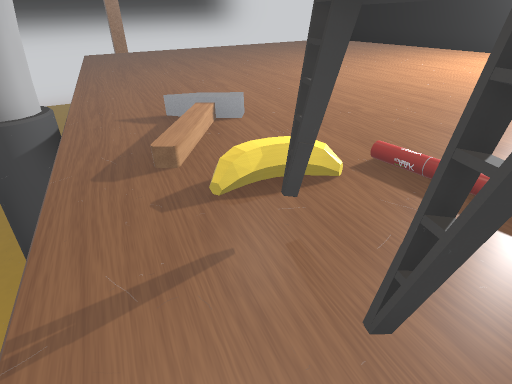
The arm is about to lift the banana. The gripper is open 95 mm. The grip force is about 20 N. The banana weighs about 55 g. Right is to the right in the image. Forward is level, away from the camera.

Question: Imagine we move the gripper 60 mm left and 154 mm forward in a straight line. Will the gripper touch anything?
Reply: Yes
